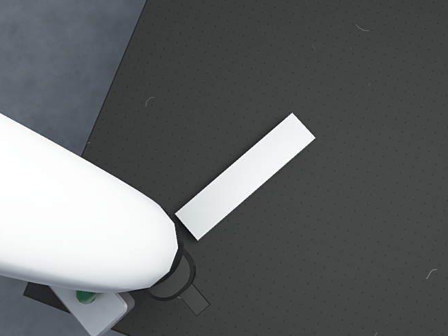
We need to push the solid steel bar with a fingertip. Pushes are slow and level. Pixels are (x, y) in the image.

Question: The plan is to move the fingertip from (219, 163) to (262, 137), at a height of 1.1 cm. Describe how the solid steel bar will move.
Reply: It slides along with almost no turn.
